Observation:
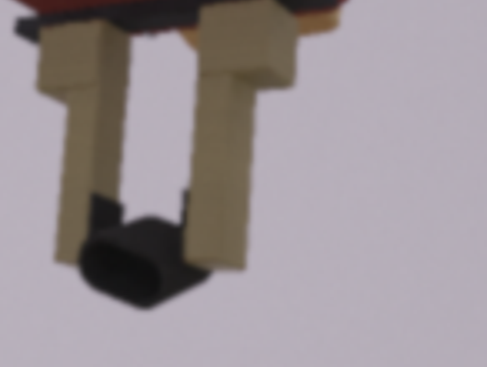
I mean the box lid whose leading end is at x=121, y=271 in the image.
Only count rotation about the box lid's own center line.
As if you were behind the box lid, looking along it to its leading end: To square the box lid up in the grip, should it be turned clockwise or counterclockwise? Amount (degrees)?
clockwise, 21 degrees
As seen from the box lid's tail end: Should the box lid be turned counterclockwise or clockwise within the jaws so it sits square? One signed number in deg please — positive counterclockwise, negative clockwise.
-21
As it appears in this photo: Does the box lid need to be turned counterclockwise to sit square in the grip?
yes
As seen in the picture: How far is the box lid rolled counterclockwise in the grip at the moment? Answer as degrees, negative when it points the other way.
-21
